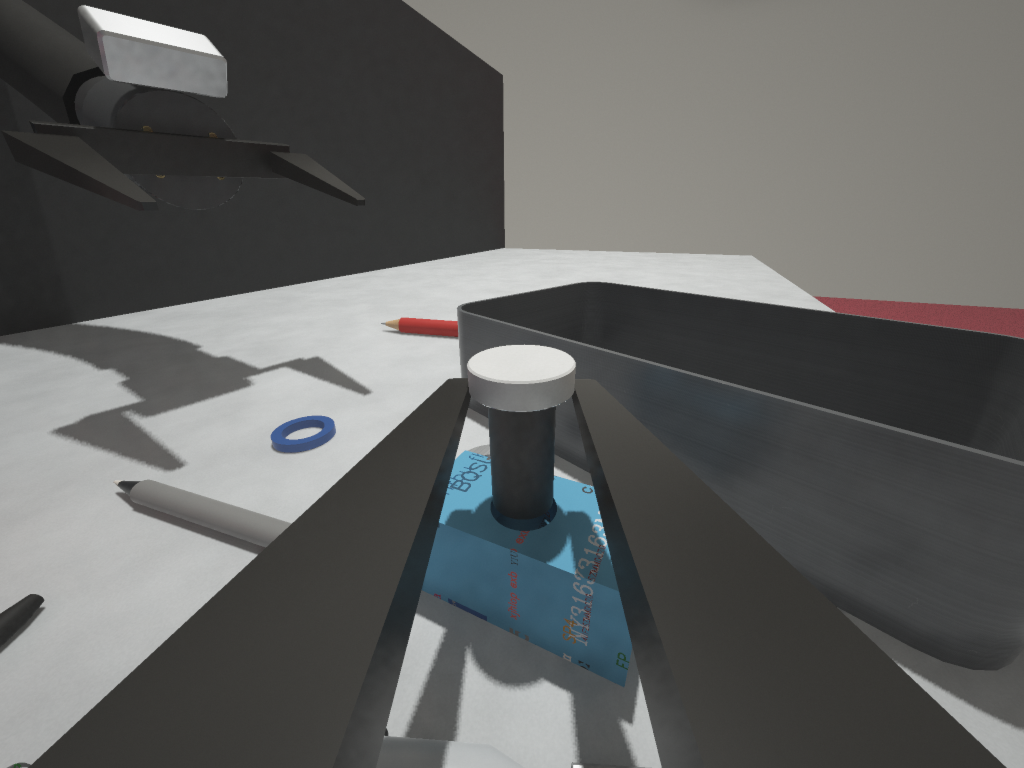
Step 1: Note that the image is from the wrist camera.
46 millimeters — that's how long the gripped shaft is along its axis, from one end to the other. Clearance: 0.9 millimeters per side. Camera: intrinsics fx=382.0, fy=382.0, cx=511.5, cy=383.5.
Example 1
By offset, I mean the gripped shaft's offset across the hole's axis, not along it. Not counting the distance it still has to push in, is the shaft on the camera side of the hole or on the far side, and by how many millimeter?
On the far side, 2 mm.
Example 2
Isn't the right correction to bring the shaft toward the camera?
Yes
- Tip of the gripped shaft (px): (522, 497)
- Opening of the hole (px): (523, 505)
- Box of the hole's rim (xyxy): [490, 484, 557, 531]
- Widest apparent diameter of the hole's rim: 67 px
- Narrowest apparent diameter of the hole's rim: 46 px
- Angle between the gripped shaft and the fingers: 90.2°
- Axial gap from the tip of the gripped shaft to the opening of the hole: 2 mm
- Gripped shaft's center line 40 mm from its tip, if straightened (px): (523, 380)
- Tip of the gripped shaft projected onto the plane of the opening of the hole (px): (522, 501)
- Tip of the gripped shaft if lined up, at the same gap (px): (523, 501)
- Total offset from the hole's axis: 2 mm
